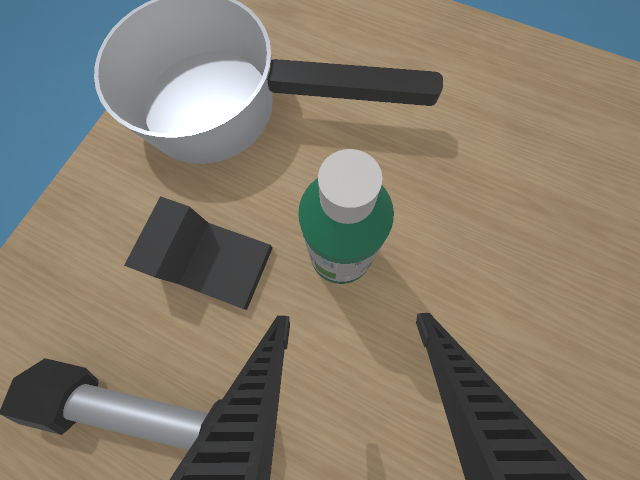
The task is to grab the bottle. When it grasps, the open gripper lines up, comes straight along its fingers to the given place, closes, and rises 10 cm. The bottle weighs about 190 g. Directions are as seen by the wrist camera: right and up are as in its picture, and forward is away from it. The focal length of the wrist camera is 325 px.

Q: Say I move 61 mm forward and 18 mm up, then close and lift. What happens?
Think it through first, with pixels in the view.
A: Open fingertips: (298, 270) and (389, 268)
Their height above the table: 63 mm
Way in: clear.
The fingers overlap it by 5 mm from their tips.
They only catch its edge, so the first finger pushes it aside.
Answer: A finger catches its edge, and pushes it aside.
